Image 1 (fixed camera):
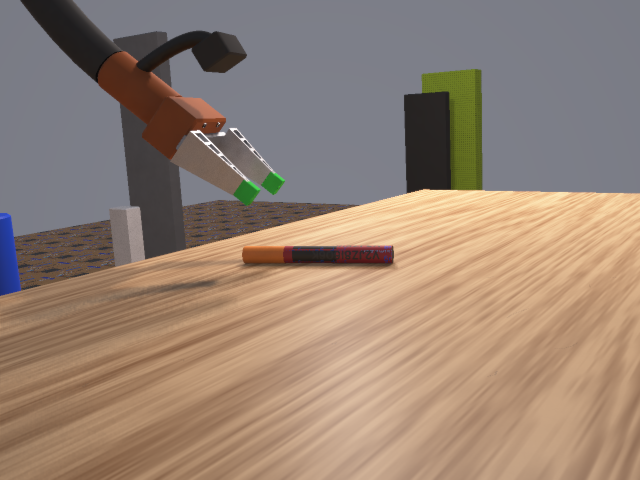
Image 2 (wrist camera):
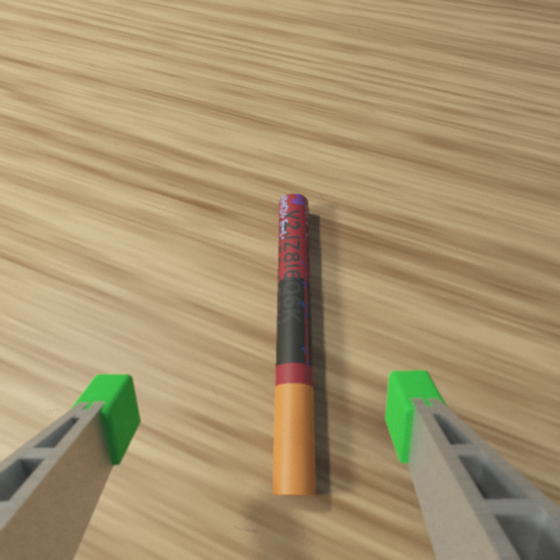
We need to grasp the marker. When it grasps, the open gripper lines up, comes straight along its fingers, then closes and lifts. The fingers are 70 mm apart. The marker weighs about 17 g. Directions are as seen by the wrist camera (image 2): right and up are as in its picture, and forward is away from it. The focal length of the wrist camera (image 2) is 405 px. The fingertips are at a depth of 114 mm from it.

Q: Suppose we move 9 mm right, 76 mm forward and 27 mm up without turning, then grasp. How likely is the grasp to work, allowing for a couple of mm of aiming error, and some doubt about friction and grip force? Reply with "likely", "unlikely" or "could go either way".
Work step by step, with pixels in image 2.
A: Open fingertips: [214, 294] and [363, 291]
Their height above the table: 11 mm
Way in: clear.
The fingers overlap it by 16 mm from their tips.
Width at the pads: 15 mm
Once gripped, the pads press on it head-on.
Weight: about 17 g
Center of mass: [294, 323]
The pads can hold that.
Answer: likely
